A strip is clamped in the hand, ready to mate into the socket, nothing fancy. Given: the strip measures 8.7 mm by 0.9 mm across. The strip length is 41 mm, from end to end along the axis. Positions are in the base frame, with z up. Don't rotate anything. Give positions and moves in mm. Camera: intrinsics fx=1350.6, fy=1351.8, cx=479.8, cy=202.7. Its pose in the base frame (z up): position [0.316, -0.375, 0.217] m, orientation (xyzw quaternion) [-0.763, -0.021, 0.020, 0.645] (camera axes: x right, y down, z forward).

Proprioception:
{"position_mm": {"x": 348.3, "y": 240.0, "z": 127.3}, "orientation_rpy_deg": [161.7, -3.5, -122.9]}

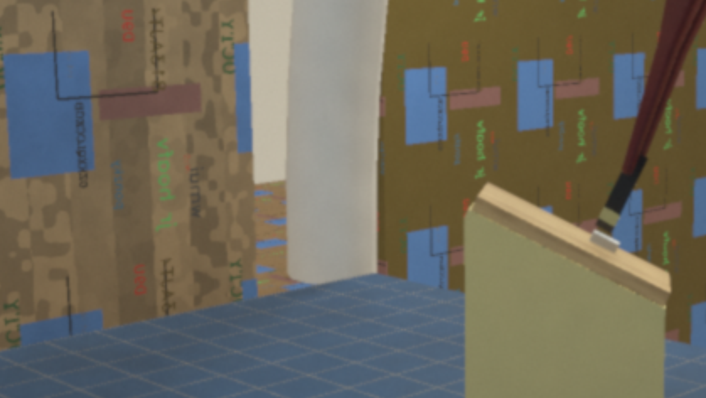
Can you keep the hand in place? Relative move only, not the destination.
{"x": 0.0, "y": 0.0, "z": 0.0}

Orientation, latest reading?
[161.7, -3.5, -122.9]
